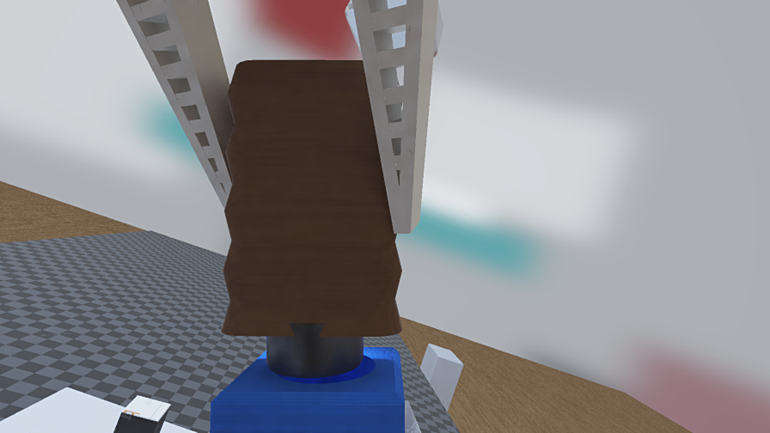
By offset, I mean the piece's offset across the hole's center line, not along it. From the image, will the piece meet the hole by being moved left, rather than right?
No
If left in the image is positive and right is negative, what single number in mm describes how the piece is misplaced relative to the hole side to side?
+2.7 mm
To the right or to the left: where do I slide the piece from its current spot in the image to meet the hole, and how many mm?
To the right, 2.7 mm
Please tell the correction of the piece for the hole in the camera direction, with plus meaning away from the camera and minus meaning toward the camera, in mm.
+2.8 mm
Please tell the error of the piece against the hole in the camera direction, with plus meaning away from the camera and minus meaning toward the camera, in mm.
-2.8 mm
